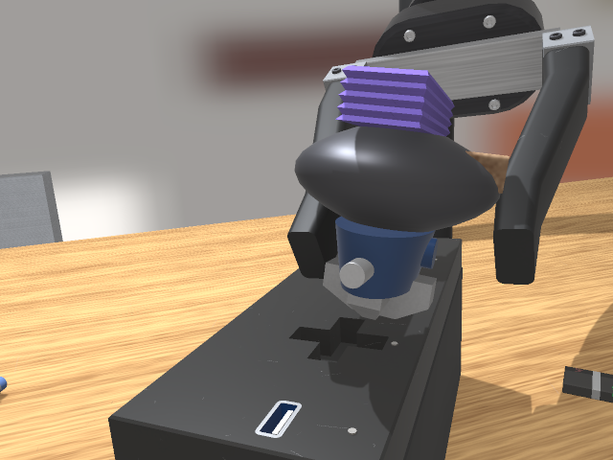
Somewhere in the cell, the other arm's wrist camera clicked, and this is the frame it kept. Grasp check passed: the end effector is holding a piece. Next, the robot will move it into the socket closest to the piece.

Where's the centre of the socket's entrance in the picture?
(338, 337)
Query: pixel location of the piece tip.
(374, 312)
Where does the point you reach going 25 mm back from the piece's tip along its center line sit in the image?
(387, 229)
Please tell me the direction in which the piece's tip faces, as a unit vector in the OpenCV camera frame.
[-0.12, 0.98, 0.18]
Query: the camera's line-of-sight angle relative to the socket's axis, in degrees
64
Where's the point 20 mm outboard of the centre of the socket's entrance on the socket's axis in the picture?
(335, 279)
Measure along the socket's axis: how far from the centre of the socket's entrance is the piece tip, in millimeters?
13.2 mm
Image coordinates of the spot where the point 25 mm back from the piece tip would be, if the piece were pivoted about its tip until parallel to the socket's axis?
(372, 230)
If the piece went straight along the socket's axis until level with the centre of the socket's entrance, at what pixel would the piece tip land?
(375, 352)
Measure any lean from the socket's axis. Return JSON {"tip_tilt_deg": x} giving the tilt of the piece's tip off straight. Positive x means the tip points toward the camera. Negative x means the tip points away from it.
{"tip_tilt_deg": 4}
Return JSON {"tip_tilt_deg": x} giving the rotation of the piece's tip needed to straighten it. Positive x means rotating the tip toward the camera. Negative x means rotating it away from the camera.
{"tip_tilt_deg": -4}
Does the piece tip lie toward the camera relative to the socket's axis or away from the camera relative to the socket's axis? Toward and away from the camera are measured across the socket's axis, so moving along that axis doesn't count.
Toward
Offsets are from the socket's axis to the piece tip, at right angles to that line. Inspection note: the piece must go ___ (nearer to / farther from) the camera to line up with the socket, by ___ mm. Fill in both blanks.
Farther from, 10.8 mm
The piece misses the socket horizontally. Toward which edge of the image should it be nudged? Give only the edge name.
left
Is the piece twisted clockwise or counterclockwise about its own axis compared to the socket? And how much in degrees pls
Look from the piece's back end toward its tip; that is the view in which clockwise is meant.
0°
